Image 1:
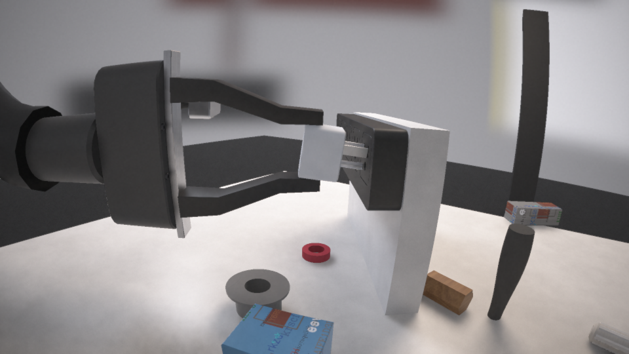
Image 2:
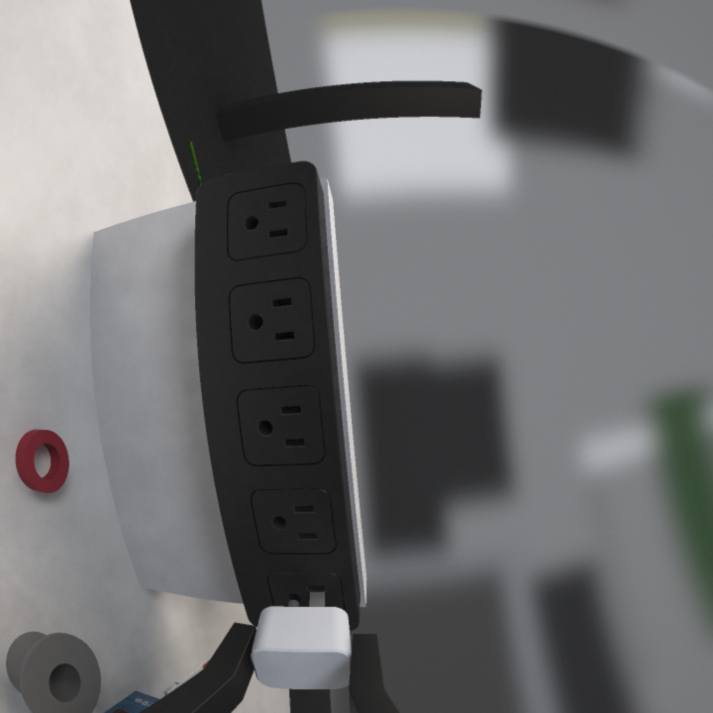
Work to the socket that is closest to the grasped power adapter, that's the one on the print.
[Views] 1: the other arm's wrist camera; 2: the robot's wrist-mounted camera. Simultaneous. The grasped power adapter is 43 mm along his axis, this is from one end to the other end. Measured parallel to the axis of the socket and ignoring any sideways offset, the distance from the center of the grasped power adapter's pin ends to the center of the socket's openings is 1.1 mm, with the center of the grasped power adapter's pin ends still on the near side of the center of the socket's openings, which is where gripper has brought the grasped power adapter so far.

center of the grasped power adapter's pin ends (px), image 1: [364, 158]
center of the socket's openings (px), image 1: [365, 157]
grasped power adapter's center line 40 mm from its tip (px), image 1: [305, 149]
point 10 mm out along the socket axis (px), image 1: [350, 157]
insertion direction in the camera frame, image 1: [1.00, 0.03, 0.05]
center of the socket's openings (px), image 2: [306, 599]
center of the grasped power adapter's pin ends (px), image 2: [306, 603]
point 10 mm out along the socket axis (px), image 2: [303, 612]
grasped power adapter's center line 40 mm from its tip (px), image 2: [302, 667]
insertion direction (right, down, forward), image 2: [0.04, -0.01, 1.00]
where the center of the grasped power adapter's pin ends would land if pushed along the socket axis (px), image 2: [307, 601]
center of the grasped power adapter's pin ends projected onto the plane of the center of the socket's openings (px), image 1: [365, 158]

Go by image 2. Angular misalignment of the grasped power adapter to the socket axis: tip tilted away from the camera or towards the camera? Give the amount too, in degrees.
away, 2 deg

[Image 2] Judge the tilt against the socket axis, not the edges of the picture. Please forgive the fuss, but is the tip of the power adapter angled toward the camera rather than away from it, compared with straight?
No

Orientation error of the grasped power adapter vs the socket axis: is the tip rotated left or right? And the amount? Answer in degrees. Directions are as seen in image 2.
left, 6 deg

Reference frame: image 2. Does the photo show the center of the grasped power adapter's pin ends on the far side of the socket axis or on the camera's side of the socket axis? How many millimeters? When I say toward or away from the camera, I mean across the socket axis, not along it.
far side, 1.5 mm
